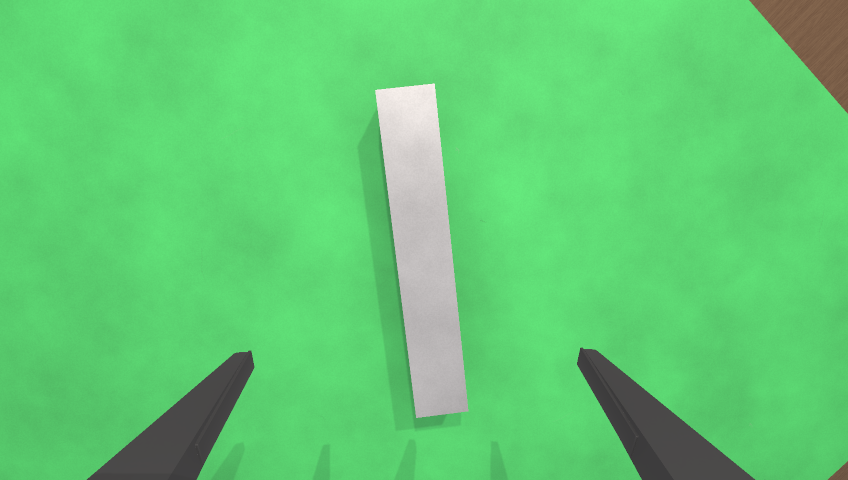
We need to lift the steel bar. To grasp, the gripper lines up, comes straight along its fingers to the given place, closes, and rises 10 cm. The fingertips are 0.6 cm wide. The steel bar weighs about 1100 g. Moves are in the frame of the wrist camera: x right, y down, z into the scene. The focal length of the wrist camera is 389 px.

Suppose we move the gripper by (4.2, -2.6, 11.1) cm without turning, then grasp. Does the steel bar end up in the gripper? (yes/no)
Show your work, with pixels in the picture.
Open fingertips: (412, 253) and (575, 253)
Their height above the table: 0.7 cm
Way in: a finger hits the steel bar at (413, 277).
Answer: no
